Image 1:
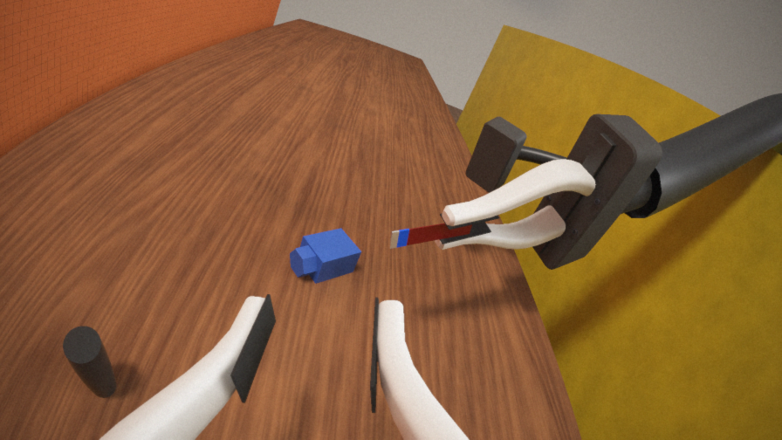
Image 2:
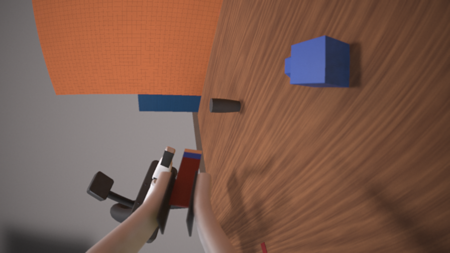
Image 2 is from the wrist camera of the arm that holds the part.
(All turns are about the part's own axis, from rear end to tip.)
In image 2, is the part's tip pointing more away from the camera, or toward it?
away
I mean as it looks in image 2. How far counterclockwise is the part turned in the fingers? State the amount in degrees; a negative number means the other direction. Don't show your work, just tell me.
-8
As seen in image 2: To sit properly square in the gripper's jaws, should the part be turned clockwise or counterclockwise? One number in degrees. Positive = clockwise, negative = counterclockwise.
-8
